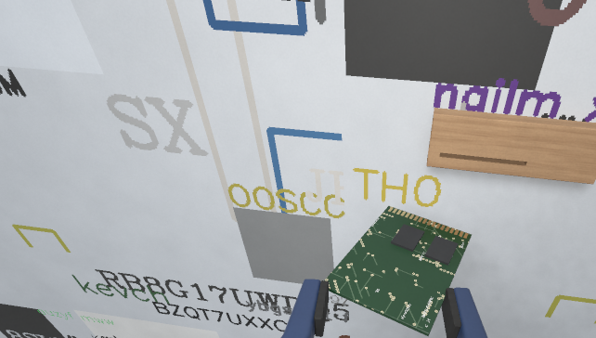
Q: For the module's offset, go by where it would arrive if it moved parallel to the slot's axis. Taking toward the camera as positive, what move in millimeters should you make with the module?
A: 13.9 mm

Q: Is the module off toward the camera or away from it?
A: away

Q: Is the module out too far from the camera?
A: Yes

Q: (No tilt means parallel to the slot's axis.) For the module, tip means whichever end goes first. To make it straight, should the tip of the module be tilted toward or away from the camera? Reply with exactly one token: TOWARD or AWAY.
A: TOWARD

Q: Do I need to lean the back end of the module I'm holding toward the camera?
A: No.

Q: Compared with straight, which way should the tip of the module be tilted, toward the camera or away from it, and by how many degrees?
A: Toward the camera, 4°

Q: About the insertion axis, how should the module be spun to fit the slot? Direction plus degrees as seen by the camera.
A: CCW 2°

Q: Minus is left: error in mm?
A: -24.8 mm

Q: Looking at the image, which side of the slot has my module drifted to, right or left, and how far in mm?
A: Left, 24.8 mm

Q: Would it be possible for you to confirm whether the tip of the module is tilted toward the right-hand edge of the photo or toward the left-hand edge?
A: It is tilted toward the right-hand edge.
